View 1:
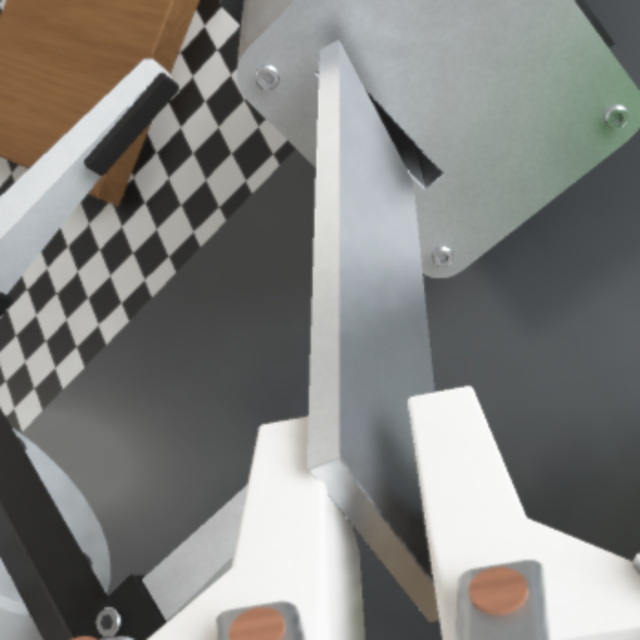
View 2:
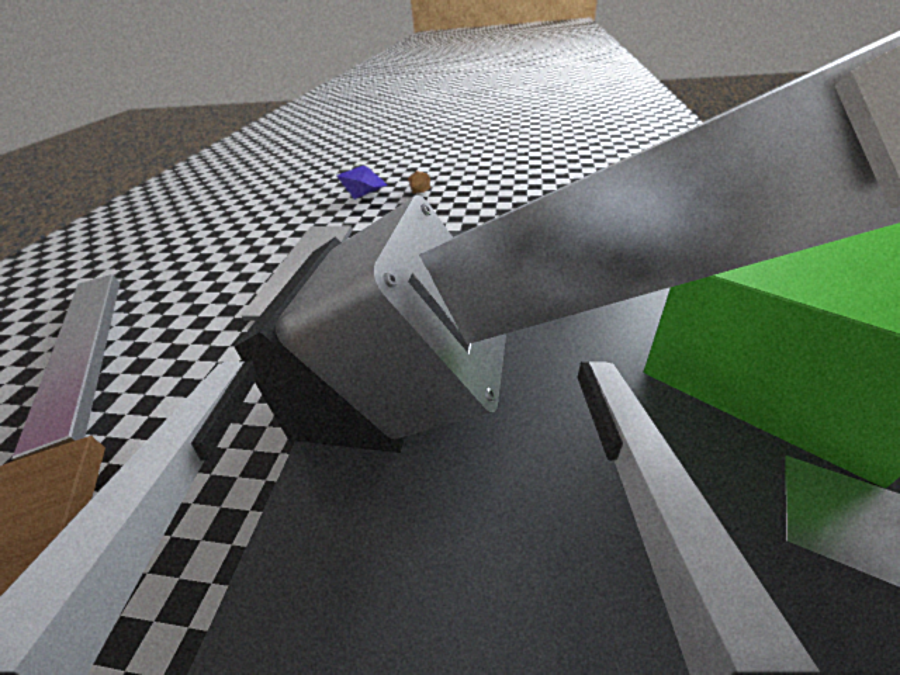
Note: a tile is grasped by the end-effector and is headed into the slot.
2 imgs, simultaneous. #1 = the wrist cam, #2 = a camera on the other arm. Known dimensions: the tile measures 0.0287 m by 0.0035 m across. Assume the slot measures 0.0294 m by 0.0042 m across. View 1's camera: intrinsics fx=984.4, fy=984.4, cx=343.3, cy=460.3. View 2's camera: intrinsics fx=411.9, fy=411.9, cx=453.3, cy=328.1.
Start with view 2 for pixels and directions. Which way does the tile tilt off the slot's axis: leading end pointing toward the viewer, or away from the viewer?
away
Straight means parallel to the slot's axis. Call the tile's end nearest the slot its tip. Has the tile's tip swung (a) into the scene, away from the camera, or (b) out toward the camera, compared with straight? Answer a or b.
a
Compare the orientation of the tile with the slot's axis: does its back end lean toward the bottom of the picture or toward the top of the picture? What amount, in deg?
down, 4.1°
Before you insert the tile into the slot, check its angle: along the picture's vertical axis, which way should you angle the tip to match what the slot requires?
Down
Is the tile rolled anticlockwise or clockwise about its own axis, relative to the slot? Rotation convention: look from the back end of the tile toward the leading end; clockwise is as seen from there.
clockwise
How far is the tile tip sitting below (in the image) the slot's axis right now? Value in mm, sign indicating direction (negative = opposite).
-3.7
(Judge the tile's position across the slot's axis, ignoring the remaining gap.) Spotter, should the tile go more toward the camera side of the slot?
No
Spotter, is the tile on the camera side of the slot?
Yes
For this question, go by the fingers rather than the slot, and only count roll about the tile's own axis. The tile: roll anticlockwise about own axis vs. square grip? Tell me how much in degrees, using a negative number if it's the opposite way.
16.1
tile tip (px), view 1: [368, 118]
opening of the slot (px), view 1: [382, 125]
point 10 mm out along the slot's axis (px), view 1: [386, 149]
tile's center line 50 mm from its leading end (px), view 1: [376, 291]
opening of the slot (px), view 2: [441, 315]
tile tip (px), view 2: [445, 298]
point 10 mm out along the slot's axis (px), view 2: [470, 302]
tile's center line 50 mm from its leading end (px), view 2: [631, 230]
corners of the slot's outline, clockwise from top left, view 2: [412, 273], [470, 343], [468, 353], [408, 281]
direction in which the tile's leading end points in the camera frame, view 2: [-0.81, 0.25, 0.53]
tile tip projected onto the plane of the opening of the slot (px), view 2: [433, 304]
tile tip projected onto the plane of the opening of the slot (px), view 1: [367, 108]
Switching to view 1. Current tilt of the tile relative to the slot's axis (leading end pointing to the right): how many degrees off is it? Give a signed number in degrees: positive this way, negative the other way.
3.3
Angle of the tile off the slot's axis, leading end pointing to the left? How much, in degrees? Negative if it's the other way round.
-3.3
